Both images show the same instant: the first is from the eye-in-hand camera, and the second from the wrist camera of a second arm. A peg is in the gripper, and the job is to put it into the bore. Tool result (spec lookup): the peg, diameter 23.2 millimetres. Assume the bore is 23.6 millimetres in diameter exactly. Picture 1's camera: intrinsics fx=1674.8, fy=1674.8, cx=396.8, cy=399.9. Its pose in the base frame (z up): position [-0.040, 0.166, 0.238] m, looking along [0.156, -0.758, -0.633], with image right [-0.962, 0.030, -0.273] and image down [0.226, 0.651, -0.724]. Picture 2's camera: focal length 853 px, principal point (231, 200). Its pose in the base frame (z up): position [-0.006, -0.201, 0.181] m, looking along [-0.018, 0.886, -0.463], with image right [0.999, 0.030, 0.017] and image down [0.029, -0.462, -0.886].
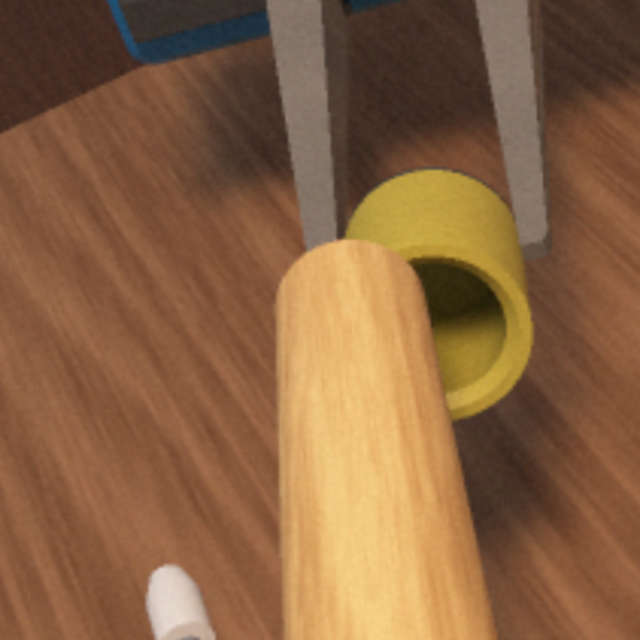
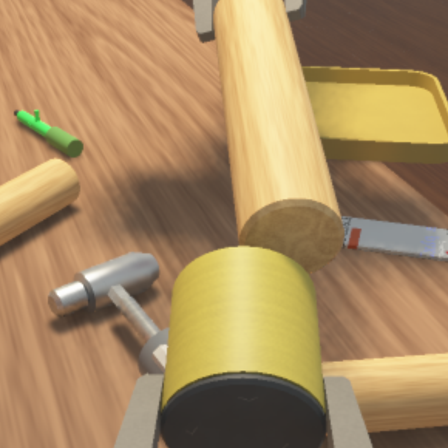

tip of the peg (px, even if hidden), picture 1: (350, 306)
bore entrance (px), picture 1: (433, 335)
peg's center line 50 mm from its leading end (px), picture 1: (369, 471)
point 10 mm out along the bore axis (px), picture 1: (433, 363)
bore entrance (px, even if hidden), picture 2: (243, 298)
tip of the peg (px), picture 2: (292, 243)
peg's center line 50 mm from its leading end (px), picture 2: (268, 117)
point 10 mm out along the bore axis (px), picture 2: (244, 266)
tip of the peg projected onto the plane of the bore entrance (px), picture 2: (293, 263)
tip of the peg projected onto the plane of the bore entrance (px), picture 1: (351, 289)
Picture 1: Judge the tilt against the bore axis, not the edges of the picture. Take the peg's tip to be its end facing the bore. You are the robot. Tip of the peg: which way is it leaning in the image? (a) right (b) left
b
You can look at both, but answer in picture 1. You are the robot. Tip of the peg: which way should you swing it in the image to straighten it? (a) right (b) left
a
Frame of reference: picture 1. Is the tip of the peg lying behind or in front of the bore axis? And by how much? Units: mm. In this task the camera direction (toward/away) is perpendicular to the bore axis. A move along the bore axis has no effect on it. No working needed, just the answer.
in front, 7.5 mm
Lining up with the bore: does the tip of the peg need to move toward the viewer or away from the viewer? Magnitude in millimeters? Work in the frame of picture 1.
away, 7.5 mm
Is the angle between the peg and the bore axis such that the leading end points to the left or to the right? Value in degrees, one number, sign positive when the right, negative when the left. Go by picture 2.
5
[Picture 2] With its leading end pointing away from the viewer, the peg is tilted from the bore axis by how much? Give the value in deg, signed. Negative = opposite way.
-1
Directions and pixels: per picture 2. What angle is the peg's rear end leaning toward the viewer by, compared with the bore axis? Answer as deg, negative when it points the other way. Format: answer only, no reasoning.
-1
